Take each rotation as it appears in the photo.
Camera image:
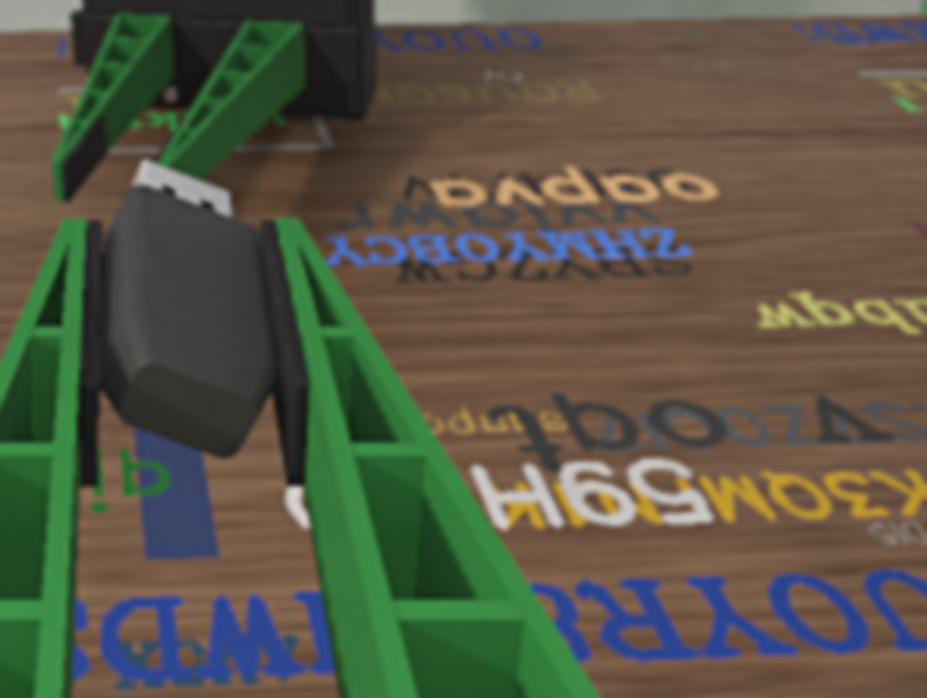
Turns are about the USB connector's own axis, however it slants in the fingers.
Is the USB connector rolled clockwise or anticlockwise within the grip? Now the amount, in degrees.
Clockwise, 22°
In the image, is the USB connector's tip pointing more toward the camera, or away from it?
Away
